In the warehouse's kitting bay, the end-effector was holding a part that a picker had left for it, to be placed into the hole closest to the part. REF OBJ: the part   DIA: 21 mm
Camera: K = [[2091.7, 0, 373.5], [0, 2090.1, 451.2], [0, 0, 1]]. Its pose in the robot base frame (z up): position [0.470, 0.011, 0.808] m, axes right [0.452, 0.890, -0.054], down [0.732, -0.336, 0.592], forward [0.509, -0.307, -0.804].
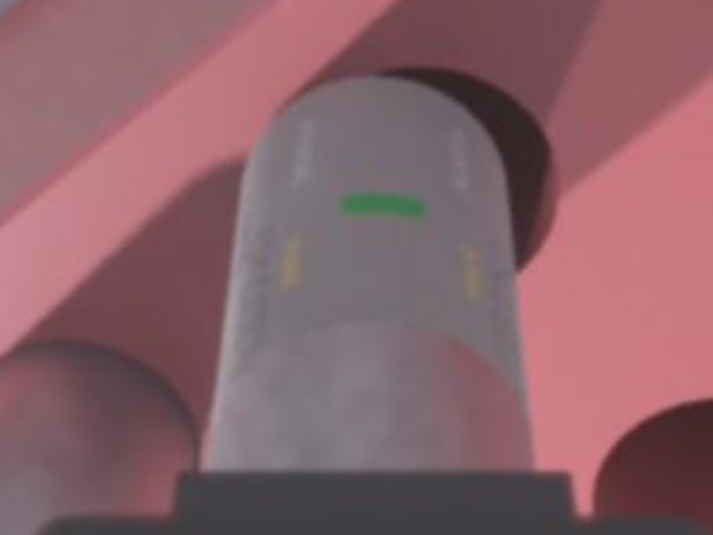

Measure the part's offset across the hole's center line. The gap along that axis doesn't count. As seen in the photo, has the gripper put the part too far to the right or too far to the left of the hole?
It has put it too far to the left.
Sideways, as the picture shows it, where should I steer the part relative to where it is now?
Further right
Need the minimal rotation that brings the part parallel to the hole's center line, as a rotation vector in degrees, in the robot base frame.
[4, 1, 0]
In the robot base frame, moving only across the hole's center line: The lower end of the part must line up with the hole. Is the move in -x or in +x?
+x
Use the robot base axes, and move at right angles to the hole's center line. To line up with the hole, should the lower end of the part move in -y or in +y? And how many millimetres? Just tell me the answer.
+y, 3.5 mm
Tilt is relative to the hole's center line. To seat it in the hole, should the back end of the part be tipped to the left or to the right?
left
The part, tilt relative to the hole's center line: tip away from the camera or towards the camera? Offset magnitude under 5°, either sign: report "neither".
neither
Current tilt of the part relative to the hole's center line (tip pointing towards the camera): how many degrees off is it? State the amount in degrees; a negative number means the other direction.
-2.6
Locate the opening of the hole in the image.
(423, 191)
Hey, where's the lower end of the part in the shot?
(374, 197)
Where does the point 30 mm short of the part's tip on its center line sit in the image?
(372, 400)
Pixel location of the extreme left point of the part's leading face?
(242, 188)
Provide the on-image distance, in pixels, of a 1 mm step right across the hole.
12.6
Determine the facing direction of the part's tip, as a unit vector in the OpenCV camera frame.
[0.00, -0.56, 0.83]
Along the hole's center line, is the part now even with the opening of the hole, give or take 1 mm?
Yes
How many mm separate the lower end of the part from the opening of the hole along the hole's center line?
0.8 mm
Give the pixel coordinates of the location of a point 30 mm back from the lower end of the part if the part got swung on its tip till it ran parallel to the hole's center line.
(350, 414)
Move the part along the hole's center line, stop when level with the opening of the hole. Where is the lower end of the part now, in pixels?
(374, 192)
